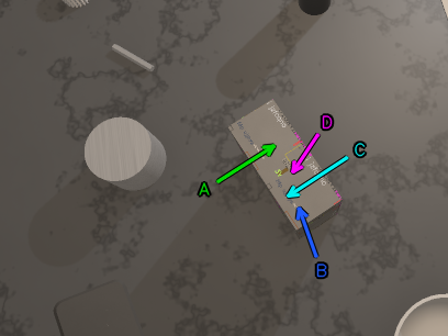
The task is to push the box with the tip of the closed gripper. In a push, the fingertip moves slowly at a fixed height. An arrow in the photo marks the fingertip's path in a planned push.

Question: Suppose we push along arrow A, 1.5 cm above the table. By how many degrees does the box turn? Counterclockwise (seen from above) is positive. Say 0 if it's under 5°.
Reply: -36
